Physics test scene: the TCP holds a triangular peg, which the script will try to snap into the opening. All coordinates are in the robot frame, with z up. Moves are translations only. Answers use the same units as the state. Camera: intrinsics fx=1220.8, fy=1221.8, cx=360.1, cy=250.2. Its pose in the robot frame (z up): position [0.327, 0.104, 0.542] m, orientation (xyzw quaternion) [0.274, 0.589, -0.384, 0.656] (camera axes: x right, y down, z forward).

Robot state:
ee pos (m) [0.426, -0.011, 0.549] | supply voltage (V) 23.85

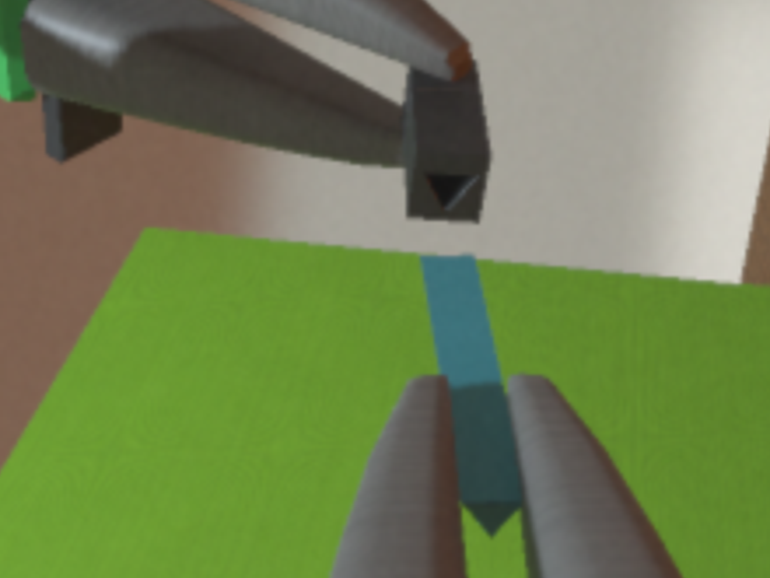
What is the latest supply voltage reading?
23.85 V
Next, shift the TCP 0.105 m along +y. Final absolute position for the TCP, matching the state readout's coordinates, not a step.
[0.426, 0.094, 0.549]
